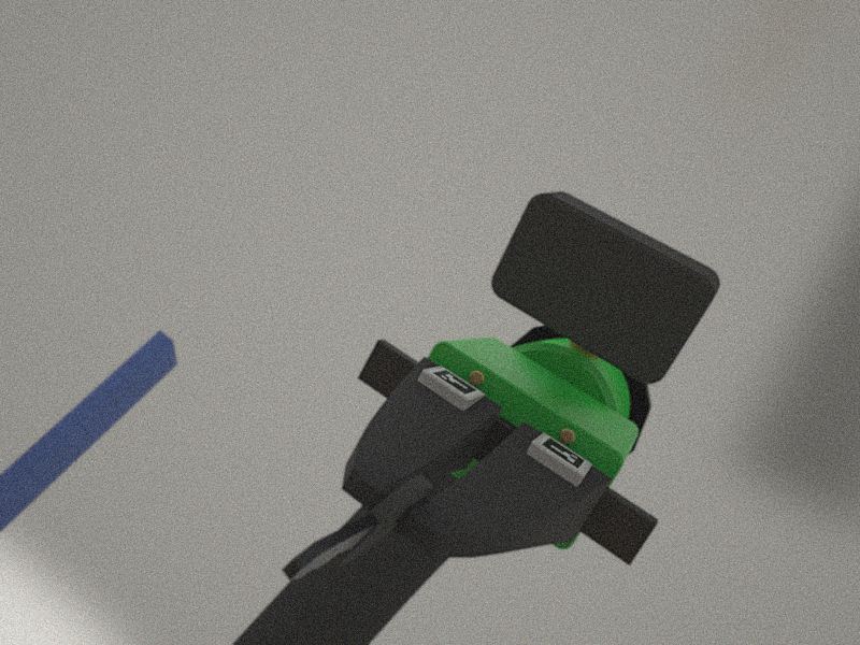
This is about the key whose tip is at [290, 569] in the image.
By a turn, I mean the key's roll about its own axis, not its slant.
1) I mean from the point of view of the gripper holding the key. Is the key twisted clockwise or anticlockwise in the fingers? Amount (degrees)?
anticlockwise, 14.9°
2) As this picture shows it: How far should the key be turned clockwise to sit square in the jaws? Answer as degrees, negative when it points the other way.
-14.9
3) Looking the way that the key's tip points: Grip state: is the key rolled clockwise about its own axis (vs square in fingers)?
no
